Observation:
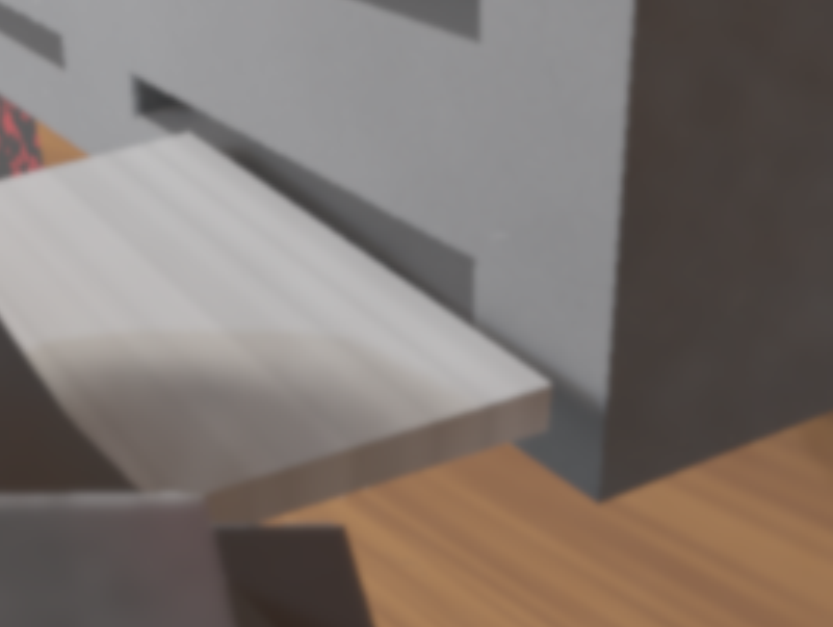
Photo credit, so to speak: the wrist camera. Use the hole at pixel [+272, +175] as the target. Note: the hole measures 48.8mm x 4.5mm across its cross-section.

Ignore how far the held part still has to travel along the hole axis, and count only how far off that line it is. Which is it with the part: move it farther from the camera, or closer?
Move it farther from the camera, 7.7 mm.
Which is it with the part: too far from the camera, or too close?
Too close to the camera, 7.7 mm.
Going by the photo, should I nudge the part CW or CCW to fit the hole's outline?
Nudge it 2° CCW.
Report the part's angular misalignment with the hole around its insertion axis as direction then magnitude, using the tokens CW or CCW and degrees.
CW 2
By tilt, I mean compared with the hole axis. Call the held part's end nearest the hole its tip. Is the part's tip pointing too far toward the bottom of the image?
Yes
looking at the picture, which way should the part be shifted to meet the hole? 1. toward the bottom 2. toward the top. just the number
2
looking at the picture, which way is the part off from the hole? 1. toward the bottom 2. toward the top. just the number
1
